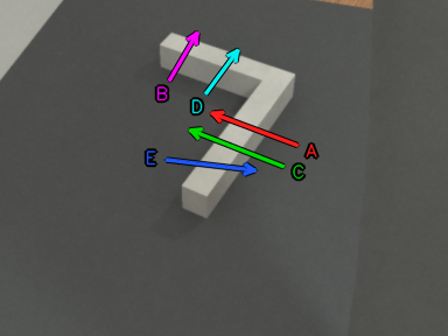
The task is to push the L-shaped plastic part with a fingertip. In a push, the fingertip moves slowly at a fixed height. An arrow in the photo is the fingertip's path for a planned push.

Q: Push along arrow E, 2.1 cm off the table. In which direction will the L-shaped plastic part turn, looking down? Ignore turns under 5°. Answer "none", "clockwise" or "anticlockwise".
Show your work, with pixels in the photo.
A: The push goes from (167, 159) to (254, 170).
In the photo, it goes mostly right.
The center of mass is at (230, 107). Projected to the push's height, it's at (231, 99).
The push's line passes below the center of mass.
Pushing right, below the center of mass, turns it counterclockwise.
Answer: anticlockwise
